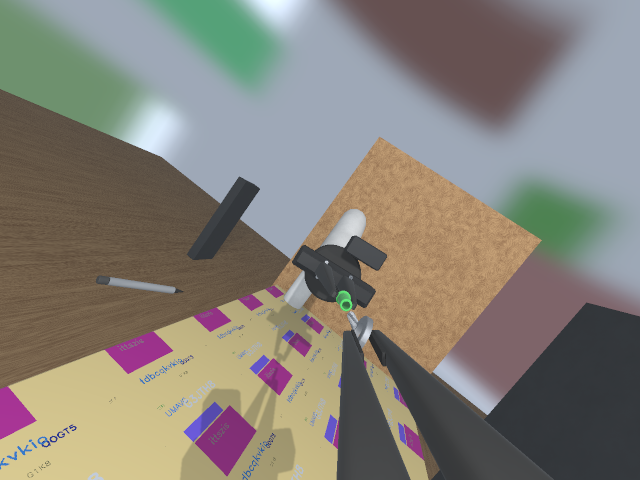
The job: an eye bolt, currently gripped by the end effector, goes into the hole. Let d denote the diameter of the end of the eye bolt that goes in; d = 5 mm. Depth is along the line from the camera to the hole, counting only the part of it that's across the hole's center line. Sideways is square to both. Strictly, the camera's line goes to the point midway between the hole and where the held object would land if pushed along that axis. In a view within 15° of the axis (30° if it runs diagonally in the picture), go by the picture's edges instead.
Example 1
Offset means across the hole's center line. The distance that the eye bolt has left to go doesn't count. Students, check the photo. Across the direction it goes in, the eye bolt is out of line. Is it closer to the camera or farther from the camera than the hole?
Farther

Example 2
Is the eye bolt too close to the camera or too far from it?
Too far
